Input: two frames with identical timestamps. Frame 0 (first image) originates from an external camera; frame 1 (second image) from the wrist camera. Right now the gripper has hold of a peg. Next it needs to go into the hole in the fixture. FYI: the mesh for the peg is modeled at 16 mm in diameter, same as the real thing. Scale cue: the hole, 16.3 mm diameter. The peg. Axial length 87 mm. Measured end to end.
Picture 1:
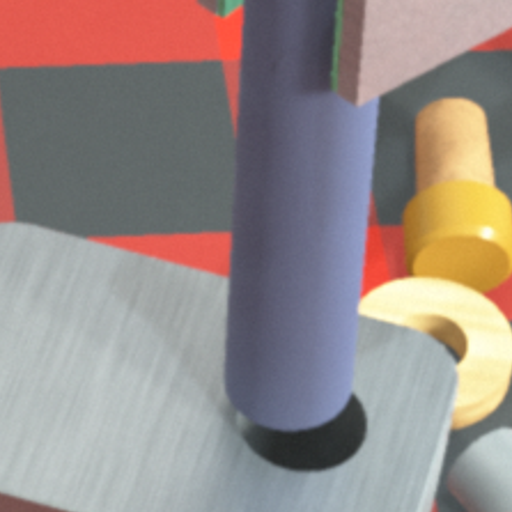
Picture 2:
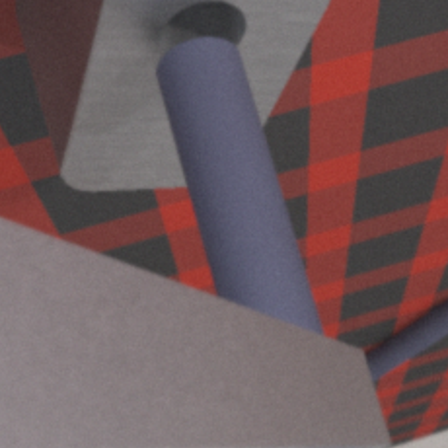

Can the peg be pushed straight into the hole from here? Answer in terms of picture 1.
No. Tilt the peg's back end 4° right, pivoting on its tip. Move the peg 2.6 mm right and 1.9 mm closer to the camera. Then slide it straight in.
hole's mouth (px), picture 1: (302, 420)
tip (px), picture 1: (287, 381)
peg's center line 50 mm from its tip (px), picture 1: (308, 95)
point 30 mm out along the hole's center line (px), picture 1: (330, 263)
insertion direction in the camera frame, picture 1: [-0.06, 0.61, 0.79]
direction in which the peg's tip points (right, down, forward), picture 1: [0.00, 0.63, 0.78]
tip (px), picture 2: (198, 66)
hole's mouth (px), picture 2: (203, 34)
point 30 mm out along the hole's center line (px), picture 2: (251, 172)
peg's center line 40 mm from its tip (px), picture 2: (255, 263)
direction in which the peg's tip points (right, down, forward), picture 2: [-0.27, -0.94, 0.21]
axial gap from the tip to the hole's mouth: 4.8 mm
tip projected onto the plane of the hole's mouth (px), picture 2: (191, 44)
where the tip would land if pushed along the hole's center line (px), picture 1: (283, 405)

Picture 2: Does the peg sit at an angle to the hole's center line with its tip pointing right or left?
right

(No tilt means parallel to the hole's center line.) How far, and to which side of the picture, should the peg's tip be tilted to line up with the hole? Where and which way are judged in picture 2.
2° to the left

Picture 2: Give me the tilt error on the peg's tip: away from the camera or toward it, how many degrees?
Toward the camera, 3°

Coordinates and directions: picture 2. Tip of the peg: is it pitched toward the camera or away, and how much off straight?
Toward, 3°

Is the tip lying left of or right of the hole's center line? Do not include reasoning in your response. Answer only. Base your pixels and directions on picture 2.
left

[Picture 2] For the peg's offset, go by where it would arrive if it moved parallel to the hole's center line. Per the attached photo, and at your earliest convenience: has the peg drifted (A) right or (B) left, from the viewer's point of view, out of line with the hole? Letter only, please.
B
